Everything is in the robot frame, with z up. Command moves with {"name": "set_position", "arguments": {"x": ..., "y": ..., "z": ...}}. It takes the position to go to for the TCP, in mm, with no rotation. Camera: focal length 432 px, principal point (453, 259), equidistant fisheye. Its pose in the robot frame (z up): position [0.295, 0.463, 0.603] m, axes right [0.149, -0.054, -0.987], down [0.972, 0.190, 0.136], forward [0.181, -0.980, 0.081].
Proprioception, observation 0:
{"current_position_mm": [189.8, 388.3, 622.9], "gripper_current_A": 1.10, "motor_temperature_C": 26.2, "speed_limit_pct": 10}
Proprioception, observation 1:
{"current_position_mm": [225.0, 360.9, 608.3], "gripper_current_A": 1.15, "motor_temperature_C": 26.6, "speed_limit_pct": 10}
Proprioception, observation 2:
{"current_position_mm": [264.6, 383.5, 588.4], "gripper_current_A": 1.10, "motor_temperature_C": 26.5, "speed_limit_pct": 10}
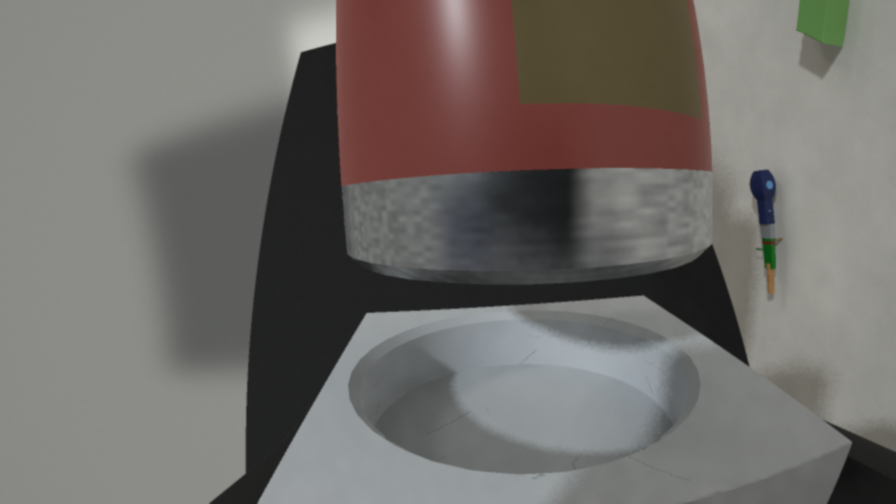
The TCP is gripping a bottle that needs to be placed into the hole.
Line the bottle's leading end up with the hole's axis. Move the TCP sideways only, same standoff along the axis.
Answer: {"name": "set_position", "arguments": {"x": 264.5, "y": 381.4, "z": 589.4}}
